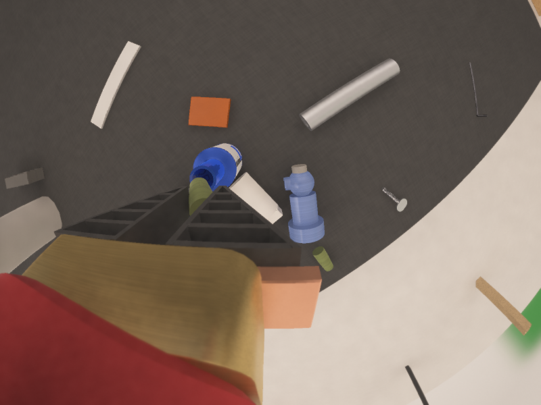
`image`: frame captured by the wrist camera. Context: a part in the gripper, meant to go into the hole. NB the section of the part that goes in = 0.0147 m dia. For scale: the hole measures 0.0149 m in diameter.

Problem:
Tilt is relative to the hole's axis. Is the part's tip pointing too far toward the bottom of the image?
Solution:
No
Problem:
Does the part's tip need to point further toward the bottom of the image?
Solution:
Yes
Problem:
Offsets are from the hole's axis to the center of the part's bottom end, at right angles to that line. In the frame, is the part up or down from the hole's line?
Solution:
It's down from the line in the frame.
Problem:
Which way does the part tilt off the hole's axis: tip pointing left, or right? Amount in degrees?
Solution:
left, 20°
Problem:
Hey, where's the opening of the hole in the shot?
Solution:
(202, 179)
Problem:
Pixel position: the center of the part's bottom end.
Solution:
(198, 186)
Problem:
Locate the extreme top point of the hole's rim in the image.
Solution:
(201, 168)
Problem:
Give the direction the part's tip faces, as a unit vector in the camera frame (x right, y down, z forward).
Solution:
[-0.37, -0.47, 0.80]
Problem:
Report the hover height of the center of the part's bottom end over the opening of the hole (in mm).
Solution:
10.3 mm
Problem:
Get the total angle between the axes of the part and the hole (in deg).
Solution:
23°
